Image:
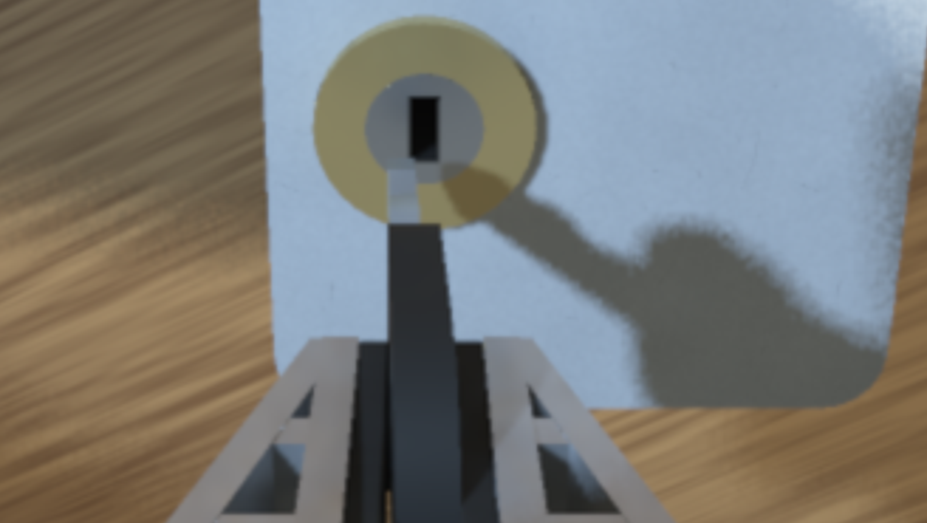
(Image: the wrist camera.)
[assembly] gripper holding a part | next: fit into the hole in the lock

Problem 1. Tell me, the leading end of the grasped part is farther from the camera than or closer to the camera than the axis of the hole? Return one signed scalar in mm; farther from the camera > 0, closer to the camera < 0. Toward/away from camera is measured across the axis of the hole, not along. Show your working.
Leading end at (400, 168), hole at (424, 129)
Gap along the axis ≈ 9.3 mm
Pushed straight in, it lands at (401, 133)
Its miss has a component of 3.8 px farther from the camera
Scale that way ≈ 8.27 px/mm
Offset = 3.8 / 8.27 = 0.5 mm
=> 0.5
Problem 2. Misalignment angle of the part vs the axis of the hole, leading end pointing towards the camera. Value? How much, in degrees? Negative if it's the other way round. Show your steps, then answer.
If it were straight, the part would be seen about 25° from end-on
It's seen about 25° from end-on
Its tail end leans 25 - 25 = 0°
=> 0
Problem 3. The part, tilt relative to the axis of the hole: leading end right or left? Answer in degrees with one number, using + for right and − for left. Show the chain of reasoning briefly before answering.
Leading end at (400, 168)
50 mm back along its center line: (420, 483)
If it were straight, that would be at (388, 484)
The difference has a component of 32.4 px right
At about 15.04 px/mm, that's 32.4 / 15.04 = 2.2 mm
Its tail end leans asin(2.2 / 50) = 3° that way, so its leading end points left
=> -3
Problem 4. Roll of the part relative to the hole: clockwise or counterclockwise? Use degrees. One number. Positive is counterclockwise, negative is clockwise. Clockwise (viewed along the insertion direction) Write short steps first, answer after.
Across its leading end, its midline runs from (386, 168) to (413, 168)
Matched to the hole, that would run from (386, 168) to (413, 168)
So it's rolled about 0°
=> 0
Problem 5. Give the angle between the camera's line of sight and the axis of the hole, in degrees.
23°
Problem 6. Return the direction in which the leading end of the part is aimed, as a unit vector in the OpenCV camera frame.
[-0.04, -0.29, 0.95]
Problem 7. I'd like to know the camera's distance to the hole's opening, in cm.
14.0 cm
